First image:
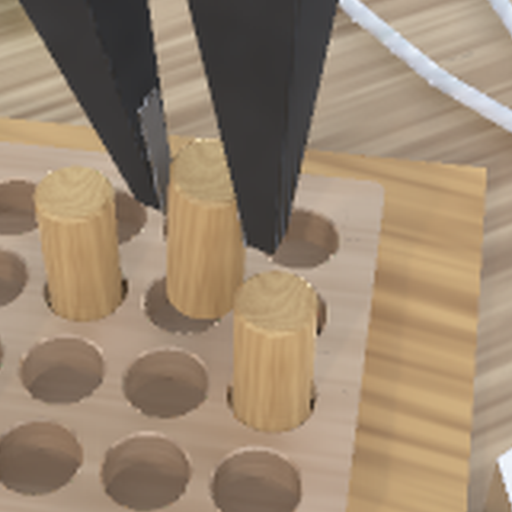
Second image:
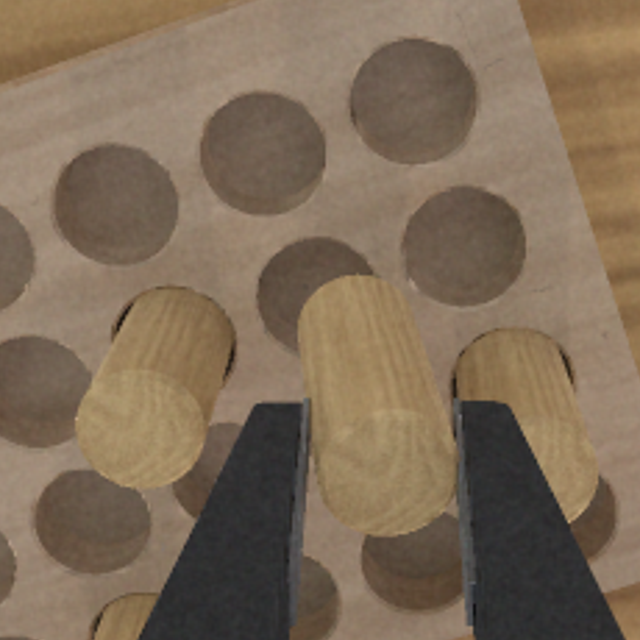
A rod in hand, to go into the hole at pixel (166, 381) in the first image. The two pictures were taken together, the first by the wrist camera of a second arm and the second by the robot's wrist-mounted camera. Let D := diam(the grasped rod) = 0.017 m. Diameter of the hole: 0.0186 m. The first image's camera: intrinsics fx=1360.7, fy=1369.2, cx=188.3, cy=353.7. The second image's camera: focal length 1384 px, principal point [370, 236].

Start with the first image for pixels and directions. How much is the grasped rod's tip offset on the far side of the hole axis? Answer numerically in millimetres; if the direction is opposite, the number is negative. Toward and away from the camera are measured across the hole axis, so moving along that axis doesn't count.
18.7
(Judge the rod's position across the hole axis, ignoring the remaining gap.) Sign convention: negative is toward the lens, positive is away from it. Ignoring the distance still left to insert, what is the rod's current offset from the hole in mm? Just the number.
18.7
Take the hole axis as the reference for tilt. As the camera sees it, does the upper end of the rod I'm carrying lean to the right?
Yes
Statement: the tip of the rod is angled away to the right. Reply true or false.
false
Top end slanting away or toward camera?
toward
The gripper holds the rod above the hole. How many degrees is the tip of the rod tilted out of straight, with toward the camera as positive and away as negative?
-7.8°
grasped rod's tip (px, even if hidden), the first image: [203, 288]
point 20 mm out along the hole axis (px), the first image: [162, 323]
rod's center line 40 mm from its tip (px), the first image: [212, 177]
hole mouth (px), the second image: [369, 433]
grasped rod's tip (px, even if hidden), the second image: [355, 326]
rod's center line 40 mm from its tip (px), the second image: [388, 468]
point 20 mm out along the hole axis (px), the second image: [368, 491]
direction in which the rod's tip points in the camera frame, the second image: [-0.11, -0.36, 0.93]
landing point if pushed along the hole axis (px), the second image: [356, 307]
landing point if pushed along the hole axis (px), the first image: [204, 314]
